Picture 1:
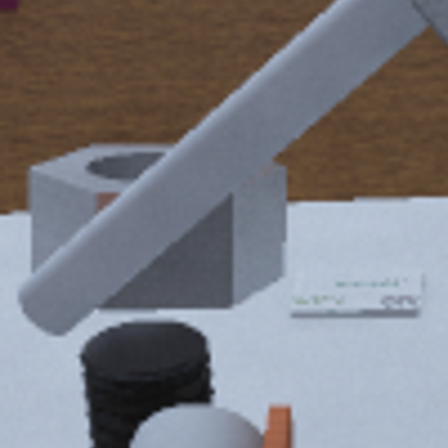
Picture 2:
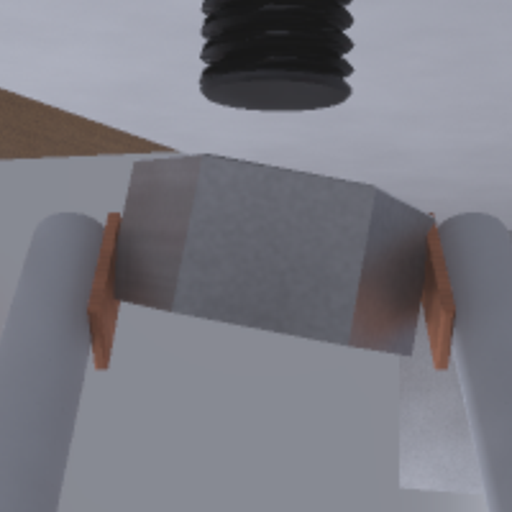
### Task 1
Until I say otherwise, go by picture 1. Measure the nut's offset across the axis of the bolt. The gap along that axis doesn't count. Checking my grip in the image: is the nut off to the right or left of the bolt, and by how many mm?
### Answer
Right, 3.4 mm
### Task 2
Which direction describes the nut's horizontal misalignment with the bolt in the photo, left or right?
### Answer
Right
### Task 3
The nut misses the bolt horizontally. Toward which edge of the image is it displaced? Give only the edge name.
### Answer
right
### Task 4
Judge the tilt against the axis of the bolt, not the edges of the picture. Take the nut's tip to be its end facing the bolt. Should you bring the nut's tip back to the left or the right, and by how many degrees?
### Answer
The right, 5°
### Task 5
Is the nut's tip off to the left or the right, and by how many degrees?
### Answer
The left, 5°
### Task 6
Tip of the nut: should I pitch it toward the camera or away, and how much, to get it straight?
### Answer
Away, 9°
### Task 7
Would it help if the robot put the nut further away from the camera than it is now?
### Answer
Yes
